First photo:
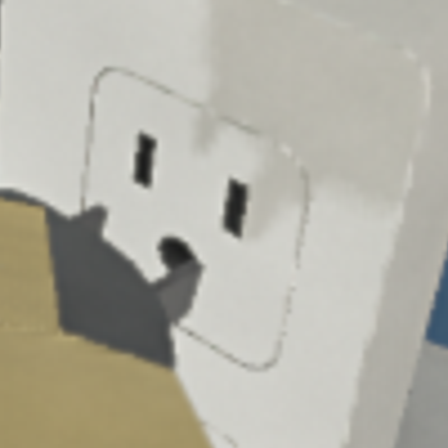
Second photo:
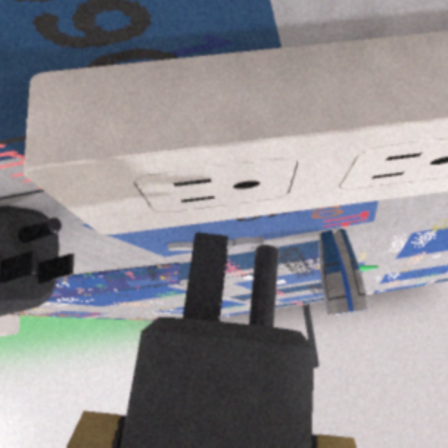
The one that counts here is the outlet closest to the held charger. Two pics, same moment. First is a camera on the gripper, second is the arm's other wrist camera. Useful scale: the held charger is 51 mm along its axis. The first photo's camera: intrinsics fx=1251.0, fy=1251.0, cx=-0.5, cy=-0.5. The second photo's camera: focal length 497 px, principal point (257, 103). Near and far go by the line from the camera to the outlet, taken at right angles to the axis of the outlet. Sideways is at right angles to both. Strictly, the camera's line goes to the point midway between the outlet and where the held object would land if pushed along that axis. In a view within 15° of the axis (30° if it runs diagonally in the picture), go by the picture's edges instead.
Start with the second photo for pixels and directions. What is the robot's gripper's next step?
Tilt the held charger's rear end 13 deg right, pivoting on its tip. Move the held charger 2.6 mm left and 2.3 mm to the far side. Then guide it straight in.
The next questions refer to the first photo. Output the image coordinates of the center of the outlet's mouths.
(183, 218)
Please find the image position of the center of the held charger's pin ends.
(133, 296)
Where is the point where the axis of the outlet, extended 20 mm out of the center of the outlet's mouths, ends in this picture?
(76, 301)
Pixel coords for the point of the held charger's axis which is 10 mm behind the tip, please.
(81, 325)
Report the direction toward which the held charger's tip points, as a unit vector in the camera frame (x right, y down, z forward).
[0.63, -0.13, 0.76]
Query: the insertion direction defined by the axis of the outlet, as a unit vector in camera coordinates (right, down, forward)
[0.67, -0.33, 0.66]
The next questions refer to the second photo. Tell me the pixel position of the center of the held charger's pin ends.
(238, 243)
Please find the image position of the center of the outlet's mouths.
(219, 188)
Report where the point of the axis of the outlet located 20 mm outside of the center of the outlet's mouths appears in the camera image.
(229, 286)
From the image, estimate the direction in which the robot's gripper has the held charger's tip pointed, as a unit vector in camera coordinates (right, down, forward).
[0.09, -0.89, 0.46]
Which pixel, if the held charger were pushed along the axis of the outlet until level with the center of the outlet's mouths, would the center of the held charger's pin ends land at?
(231, 183)
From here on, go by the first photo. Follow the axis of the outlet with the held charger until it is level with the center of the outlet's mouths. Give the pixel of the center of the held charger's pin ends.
(196, 245)
